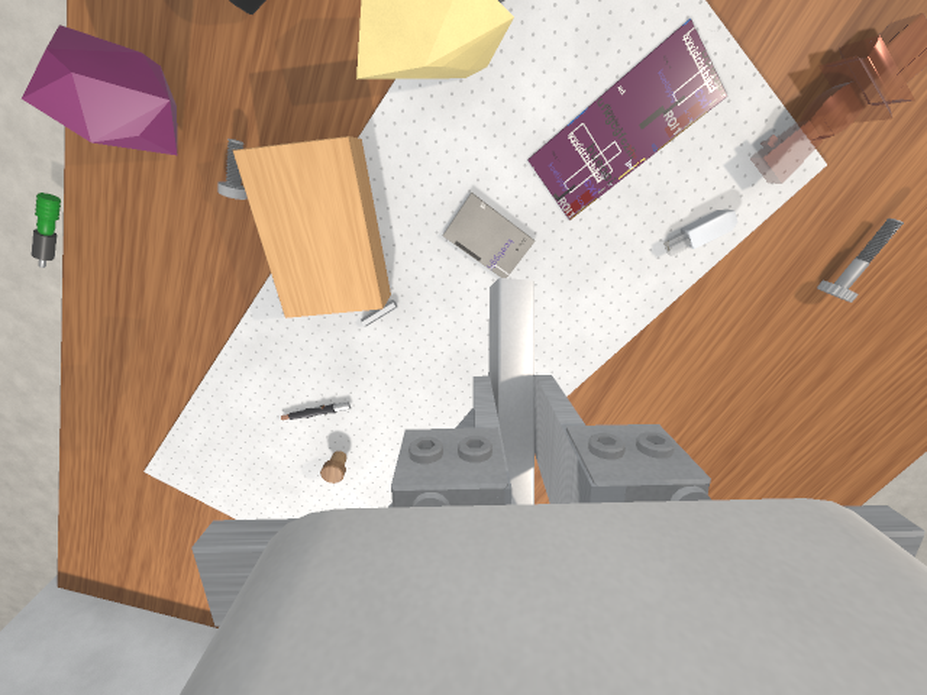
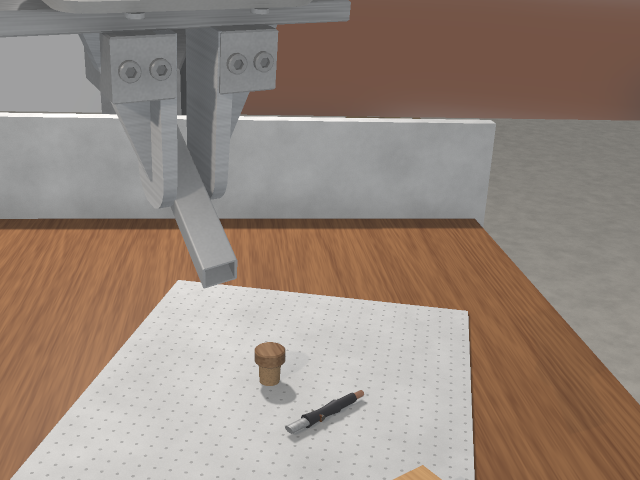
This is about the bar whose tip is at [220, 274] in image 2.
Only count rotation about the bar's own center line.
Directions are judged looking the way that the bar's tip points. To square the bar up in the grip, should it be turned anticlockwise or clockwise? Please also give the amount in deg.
12° anticlockwise

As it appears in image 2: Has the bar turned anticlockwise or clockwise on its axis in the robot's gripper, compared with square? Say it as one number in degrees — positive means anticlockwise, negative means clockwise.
12

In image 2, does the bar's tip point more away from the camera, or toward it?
Toward

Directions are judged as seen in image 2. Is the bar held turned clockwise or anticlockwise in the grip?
Anticlockwise
